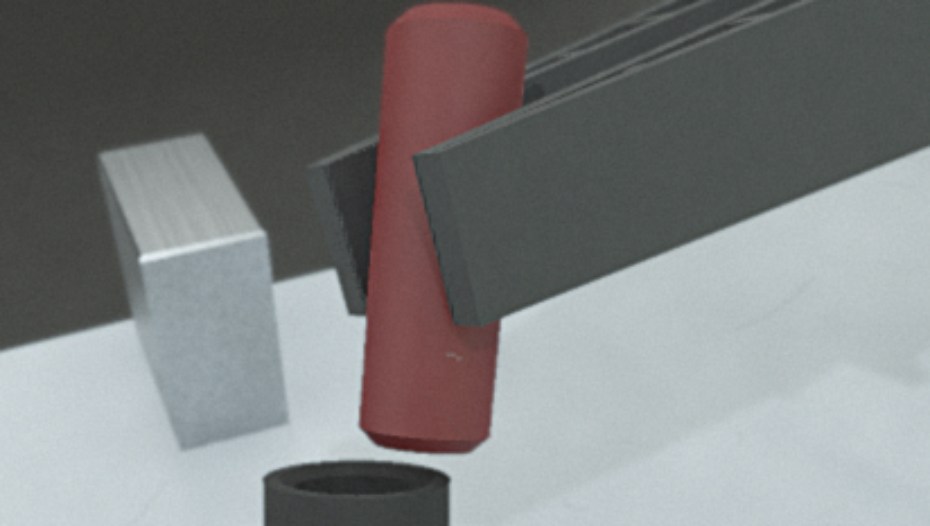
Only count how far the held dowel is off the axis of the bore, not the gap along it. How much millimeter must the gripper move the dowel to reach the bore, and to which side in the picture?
6 mm to the left
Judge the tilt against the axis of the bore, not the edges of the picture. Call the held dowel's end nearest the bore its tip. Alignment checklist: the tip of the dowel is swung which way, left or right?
left
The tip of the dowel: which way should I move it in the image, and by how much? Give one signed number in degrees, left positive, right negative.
-4.0°
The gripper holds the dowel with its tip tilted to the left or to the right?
The tip is tilted to the left.
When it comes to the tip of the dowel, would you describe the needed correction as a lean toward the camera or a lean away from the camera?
Away
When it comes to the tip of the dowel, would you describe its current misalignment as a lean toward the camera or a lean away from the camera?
Toward
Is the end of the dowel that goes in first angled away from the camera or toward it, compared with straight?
toward
